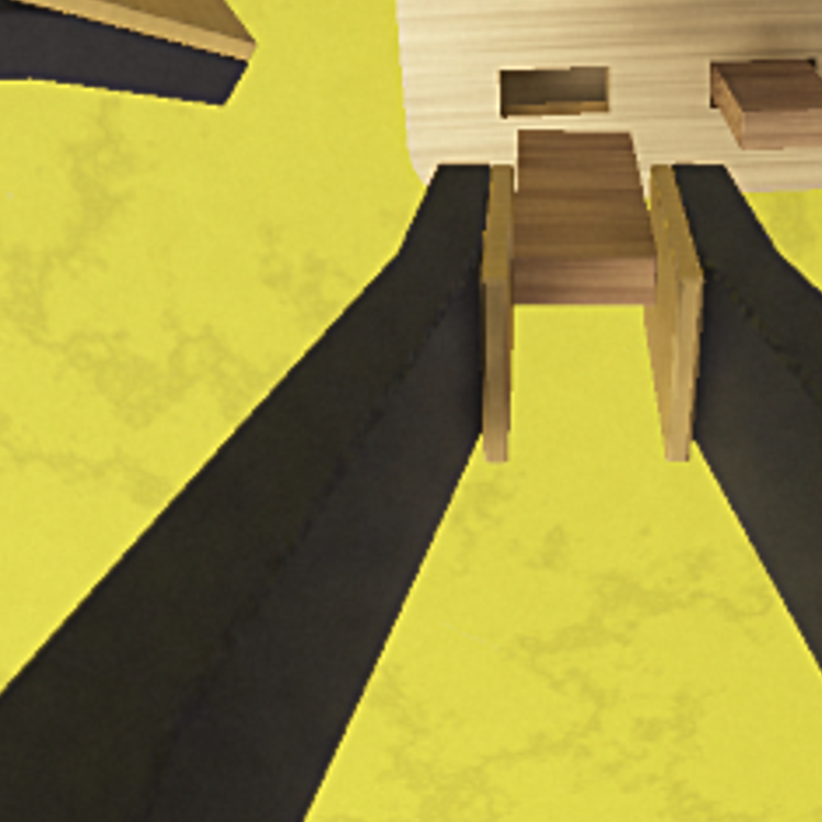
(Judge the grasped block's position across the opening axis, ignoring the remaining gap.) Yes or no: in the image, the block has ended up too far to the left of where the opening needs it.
No

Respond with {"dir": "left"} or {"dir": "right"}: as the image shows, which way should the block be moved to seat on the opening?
{"dir": "left"}

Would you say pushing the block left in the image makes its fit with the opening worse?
No

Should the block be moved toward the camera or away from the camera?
toward the camera

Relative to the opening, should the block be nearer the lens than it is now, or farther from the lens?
Nearer

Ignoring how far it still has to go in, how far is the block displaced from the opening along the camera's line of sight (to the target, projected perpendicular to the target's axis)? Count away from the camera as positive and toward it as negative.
+1 mm

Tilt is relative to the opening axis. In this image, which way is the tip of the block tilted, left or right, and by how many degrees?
Right, 2 degrees

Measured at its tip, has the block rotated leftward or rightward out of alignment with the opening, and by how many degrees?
Rightward, 2°
